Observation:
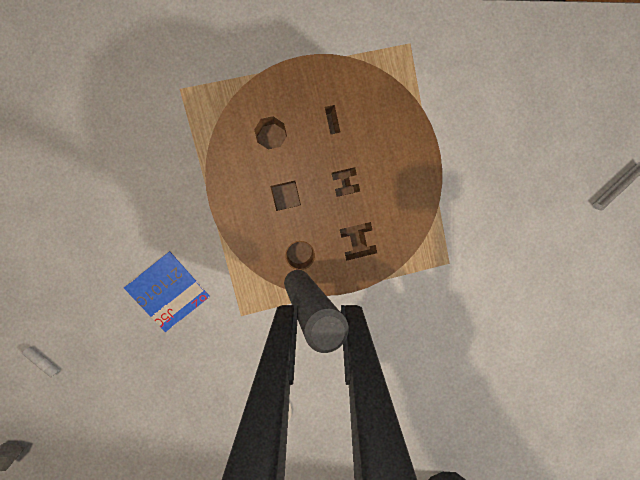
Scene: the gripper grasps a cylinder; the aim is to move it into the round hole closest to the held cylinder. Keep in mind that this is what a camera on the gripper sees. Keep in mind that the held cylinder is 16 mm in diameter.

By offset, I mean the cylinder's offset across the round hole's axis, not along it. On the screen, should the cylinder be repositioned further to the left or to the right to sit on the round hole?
It should be repositioned further to the right.
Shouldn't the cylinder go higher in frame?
Yes
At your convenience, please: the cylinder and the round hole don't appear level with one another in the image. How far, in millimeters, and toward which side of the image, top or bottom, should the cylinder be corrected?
Toward the top, 11.7 mm
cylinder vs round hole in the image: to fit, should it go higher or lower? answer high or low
high
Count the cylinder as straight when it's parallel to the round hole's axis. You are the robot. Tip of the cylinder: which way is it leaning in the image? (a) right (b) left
b
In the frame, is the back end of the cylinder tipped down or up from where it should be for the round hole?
up
